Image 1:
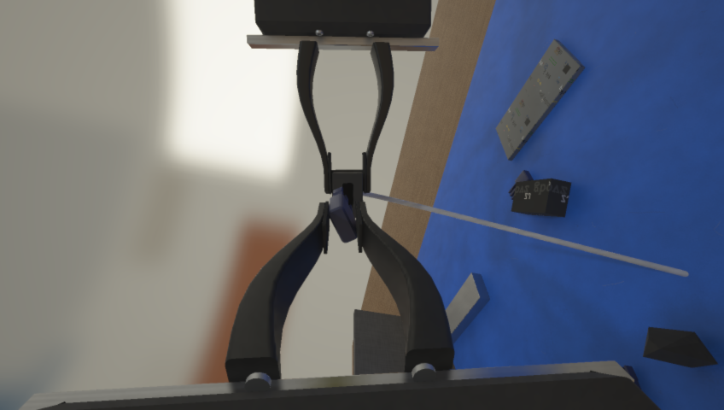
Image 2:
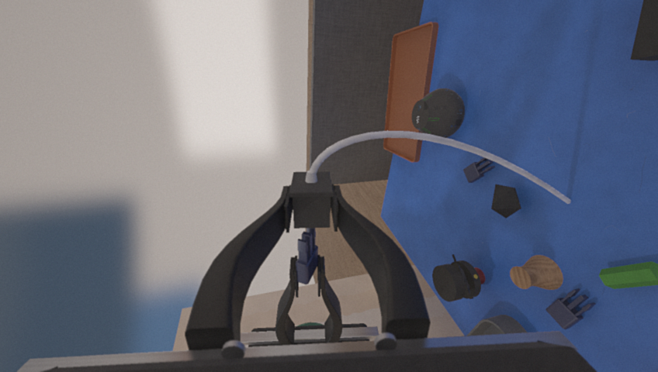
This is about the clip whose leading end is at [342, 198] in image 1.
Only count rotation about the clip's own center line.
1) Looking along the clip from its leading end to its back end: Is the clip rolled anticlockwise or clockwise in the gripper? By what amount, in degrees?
Clockwise, 24°
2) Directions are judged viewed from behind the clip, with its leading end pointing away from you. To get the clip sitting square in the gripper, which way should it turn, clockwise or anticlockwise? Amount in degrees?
Clockwise, 24°
